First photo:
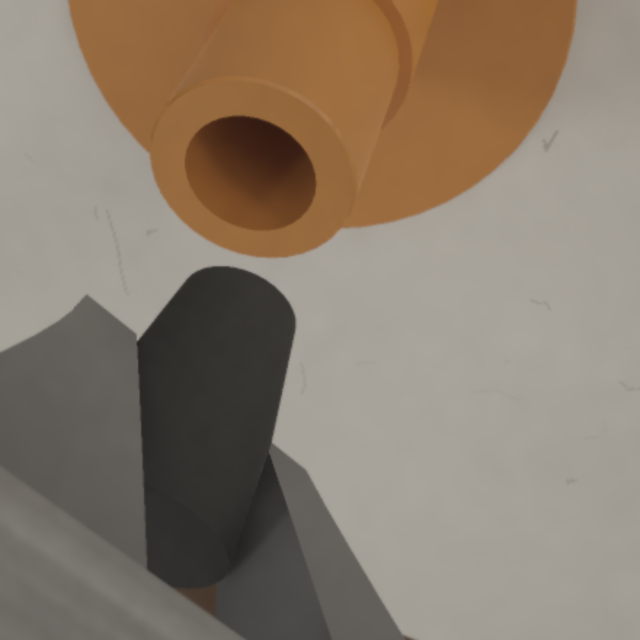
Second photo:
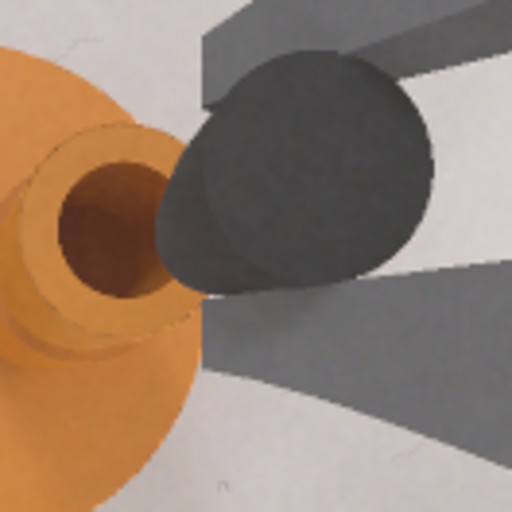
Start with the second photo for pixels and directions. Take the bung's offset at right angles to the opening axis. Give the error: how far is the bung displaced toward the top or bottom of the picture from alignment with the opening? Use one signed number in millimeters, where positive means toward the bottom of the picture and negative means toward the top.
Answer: +4 mm

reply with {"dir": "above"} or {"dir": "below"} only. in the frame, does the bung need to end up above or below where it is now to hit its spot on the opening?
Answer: {"dir": "above"}

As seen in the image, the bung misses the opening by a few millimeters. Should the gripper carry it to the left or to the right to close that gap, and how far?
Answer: To the left, 4 mm

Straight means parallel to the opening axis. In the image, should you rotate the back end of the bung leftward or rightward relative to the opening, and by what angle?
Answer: Rightward, 2°
